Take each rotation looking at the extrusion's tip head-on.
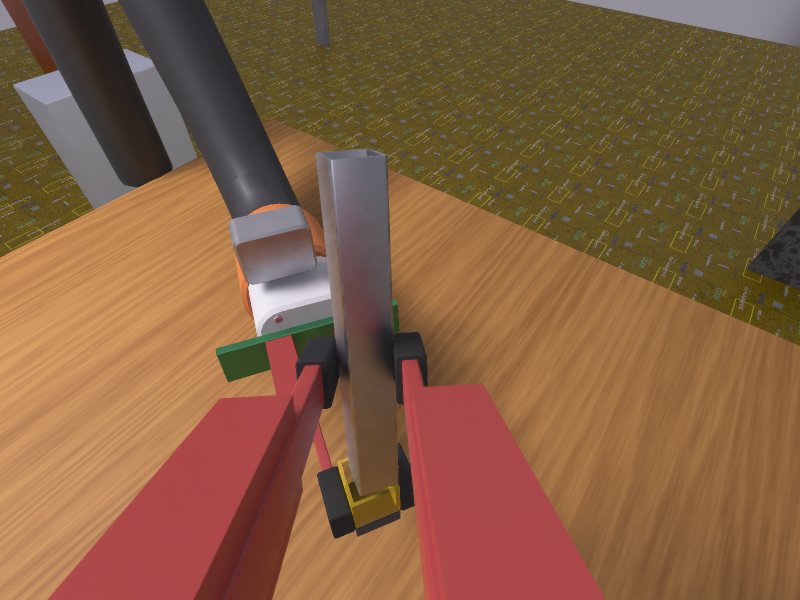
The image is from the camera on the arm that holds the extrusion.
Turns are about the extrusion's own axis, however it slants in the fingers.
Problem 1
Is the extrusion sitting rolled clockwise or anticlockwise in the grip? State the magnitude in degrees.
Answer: 19° clockwise
